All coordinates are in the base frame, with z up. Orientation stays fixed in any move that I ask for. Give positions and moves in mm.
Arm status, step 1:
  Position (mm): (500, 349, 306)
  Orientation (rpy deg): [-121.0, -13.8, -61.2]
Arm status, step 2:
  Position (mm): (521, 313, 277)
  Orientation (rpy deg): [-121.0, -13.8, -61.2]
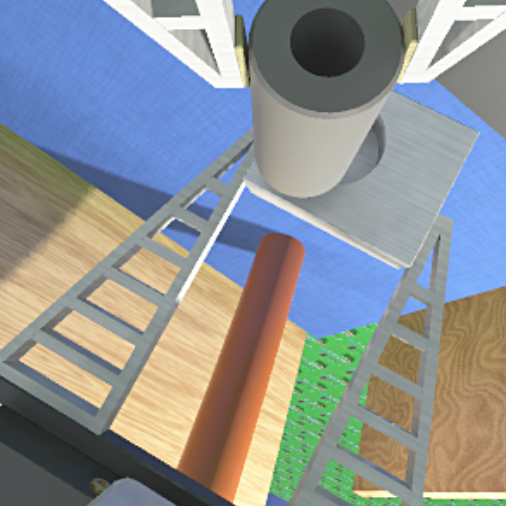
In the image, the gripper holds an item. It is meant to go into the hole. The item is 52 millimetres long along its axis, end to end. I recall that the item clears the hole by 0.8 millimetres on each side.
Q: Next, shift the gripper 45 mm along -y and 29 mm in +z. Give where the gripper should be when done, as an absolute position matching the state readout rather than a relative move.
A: (521, 268, 306)
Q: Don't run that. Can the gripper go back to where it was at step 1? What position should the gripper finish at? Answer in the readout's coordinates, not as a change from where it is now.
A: (500, 349, 306)
